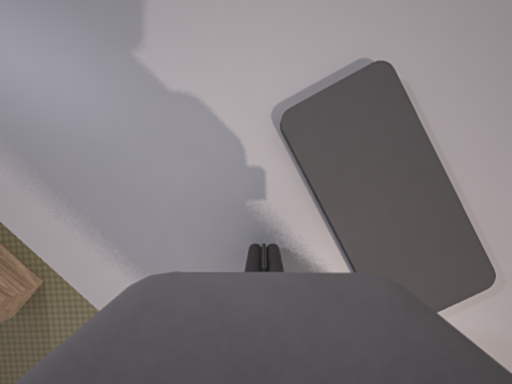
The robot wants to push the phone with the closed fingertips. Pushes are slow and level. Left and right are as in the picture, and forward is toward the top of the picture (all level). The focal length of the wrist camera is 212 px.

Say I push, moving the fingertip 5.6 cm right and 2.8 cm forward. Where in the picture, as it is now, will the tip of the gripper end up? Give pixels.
(360, 212)

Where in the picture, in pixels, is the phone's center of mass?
(384, 198)

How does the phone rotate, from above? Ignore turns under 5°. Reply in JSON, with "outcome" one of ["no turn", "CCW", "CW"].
{"outcome": "no turn"}
